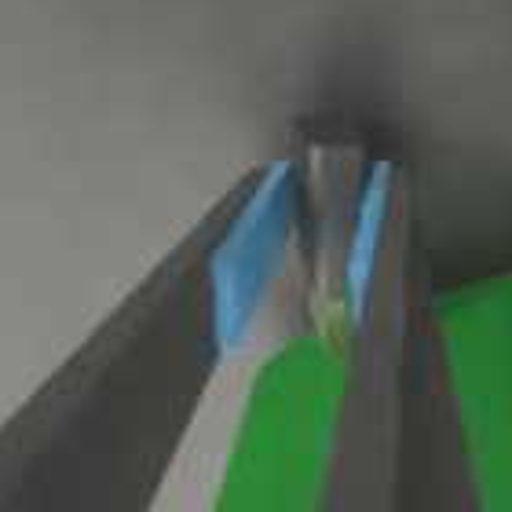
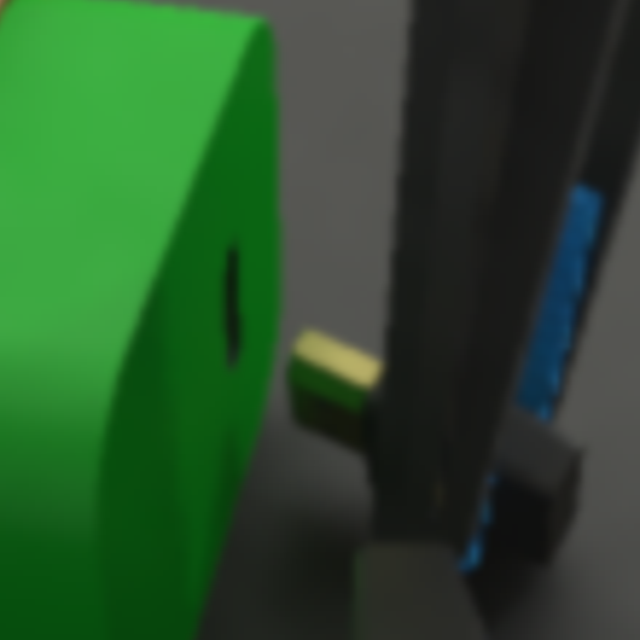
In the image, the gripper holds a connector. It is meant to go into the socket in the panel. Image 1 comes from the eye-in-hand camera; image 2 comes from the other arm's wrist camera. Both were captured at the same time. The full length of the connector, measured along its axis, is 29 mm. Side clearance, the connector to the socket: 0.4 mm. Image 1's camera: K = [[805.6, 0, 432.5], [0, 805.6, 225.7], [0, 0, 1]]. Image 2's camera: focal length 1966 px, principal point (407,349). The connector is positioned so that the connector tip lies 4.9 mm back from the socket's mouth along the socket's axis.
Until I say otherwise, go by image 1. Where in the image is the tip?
(334,331)
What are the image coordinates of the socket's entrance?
(375,410)
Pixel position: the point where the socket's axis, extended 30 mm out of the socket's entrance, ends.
(287,199)
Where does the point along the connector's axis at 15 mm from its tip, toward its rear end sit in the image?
(330,230)
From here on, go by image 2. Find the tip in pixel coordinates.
(298,381)
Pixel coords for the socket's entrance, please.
(232,309)
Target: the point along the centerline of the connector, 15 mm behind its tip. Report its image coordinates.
(436,446)
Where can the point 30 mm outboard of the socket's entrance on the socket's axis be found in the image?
(563,357)
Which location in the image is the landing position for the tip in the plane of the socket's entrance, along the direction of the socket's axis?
(249,374)
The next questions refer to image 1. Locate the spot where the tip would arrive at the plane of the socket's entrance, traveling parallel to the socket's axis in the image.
(346,359)
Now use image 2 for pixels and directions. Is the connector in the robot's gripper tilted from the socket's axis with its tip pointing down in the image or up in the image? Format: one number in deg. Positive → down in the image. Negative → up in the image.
-16
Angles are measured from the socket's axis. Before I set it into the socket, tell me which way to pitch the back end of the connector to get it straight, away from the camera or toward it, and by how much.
Away from the camera by 9°
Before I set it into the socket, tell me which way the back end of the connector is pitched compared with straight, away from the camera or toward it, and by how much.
Toward the camera by 9°
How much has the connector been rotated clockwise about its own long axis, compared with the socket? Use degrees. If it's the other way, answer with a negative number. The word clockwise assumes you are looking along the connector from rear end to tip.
-16
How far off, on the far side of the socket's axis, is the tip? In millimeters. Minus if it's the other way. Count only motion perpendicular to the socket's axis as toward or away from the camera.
13.2
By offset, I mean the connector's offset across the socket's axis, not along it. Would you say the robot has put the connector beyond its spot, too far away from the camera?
Yes
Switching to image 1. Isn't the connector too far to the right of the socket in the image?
No
